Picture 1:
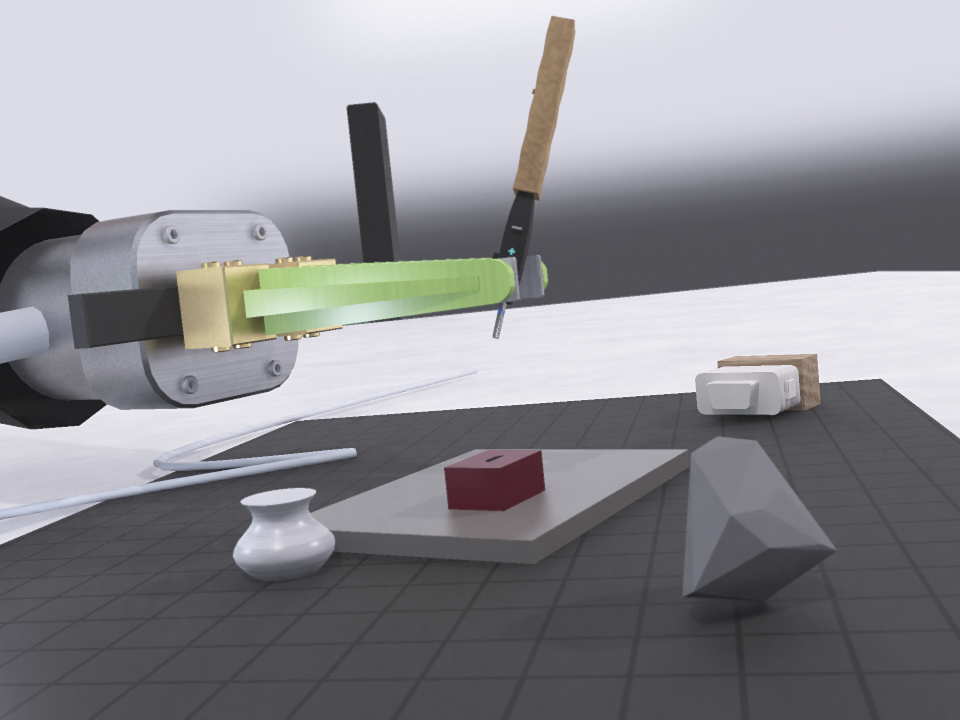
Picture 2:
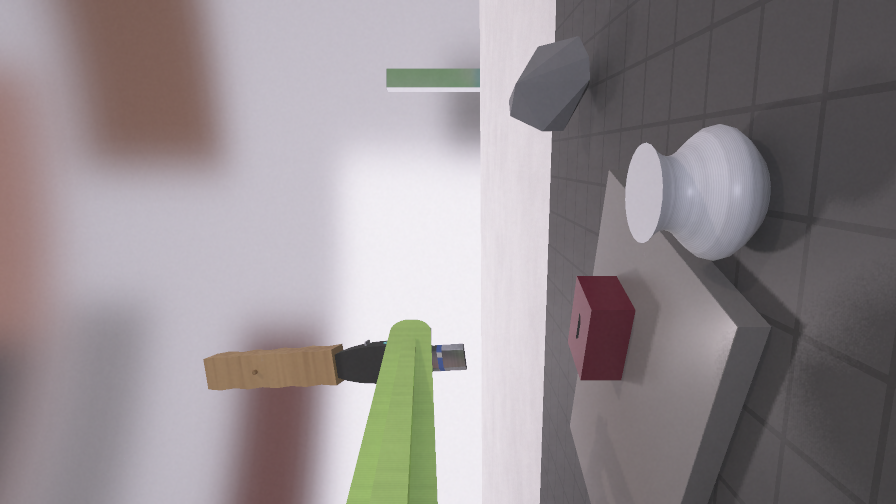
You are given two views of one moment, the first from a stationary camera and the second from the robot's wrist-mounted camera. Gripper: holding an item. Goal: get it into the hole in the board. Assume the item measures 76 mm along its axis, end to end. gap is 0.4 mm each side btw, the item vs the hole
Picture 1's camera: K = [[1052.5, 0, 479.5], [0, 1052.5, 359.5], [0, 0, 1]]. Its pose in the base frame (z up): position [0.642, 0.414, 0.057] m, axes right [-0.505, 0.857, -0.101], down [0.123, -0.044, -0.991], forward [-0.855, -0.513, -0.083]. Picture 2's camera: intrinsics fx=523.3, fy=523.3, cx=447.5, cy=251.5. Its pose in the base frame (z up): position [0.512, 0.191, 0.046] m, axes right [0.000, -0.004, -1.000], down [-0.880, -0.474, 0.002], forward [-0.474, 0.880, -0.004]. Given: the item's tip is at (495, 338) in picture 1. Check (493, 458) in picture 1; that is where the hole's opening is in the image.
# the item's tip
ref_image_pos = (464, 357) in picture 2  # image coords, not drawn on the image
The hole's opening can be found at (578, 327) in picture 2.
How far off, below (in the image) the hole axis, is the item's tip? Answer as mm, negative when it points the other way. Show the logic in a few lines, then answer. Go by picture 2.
Tip at (464, 357), hole at (578, 327)
Gap along the axis ≈ 26.9 mm
Pushed straight in, it lands at (575, 357)
Its miss has a component of 29.5 px toward the bottom of the picture
Scale that way ≈ 4.22 px/mm
Offset = 29.5 / 4.22 = 7.0 mm
So: 7.0
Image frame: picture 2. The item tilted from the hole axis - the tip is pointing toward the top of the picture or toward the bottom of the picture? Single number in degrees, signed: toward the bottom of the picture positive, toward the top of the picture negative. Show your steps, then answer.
Tip at (464, 357)
50 mm back along its center line: (289, 367)
If it were straight, that would be at (259, 357)
The difference has a component of 11.6 px toward the bottom of the picture
At about 3.97 px/mm, that's 11.6 / 3.97 = 2.9 mm
Its back end leans asin(2.9 / 50) = 3° that way, so its tip points toward the top of the picture
So: -3
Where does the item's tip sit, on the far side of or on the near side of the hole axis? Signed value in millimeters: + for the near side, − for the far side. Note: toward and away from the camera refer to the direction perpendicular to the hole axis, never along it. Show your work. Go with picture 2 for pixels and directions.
Picture 2: tip at (464, 357), hole at (578, 327)
Picture 1: tip at (495, 338), hole at (493, 458)
Let g be the gap along the axis, d the offset away from picture 2's camera, and s the offset downward in picture 2
s ≈ 7.0 mm
In picture 2 it looks 27.1 mm out along the axis: 0.97 g + 0.24 d - 0.01 s = 27.1
In picture 1 it looks 3.2 mm across the axis (right is positive): 0.99 d - 0.13 s = 3.2
Solving: g = 27.0 mm, d = 4.2 mm
So: -4.2
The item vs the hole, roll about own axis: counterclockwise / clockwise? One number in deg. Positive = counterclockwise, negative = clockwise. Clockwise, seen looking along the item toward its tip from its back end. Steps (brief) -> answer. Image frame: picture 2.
Across its tip, its midline runs from (463, 344) to (466, 370)
Matched to the hole, that would run from (461, 346) to (467, 367)
So it's rolled about 24° counterclockwise
So: 24
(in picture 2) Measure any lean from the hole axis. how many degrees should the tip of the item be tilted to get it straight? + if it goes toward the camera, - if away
-19°
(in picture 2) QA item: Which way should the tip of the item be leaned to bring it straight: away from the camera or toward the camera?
The tip should be leaned 19° away from the camera.
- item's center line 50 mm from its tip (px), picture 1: (540, 130)
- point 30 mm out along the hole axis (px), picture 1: (480, 328)
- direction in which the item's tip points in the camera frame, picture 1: [-0.21, 0.98, -0.02]
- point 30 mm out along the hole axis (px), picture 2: (452, 327)
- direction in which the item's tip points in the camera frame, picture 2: [0.95, -0.11, -0.30]
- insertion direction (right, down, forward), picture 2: [1.00, 0.00, 0.00]
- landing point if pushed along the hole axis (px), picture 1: (506, 451)
